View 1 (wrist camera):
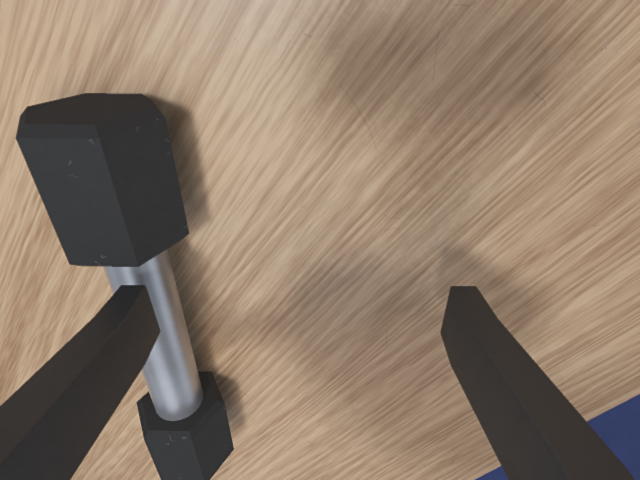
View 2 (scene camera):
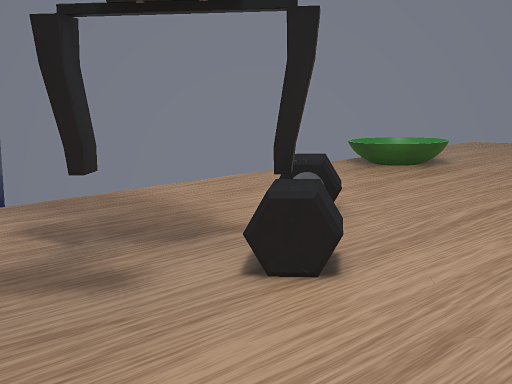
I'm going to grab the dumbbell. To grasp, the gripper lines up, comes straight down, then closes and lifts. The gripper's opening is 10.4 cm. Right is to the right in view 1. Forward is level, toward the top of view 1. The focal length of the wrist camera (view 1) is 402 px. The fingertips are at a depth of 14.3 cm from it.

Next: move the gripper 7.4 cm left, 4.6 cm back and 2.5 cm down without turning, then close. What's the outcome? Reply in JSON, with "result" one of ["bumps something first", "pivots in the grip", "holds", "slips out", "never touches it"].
{"result": "holds"}

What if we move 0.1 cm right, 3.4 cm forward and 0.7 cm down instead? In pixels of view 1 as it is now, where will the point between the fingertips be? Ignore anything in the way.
[299, 217]

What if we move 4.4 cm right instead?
[423, 311]
